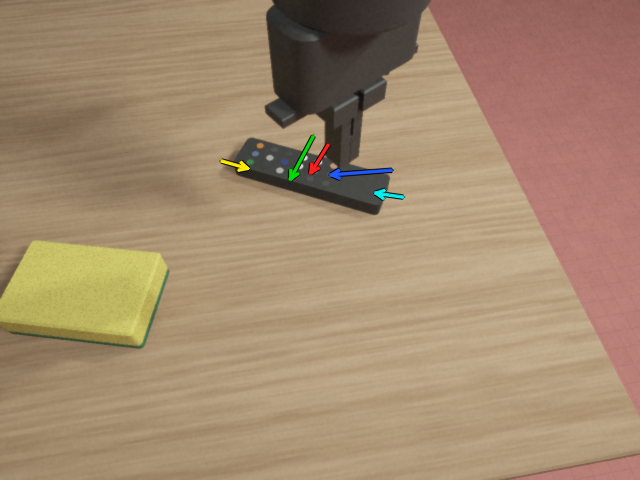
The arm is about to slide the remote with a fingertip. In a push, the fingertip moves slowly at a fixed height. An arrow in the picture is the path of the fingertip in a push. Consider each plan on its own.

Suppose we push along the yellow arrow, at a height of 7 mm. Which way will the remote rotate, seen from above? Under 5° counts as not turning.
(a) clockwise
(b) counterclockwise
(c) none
c

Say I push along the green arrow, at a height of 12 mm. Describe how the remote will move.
It slides, and turns counterclockwise by about 30° (seen from above).
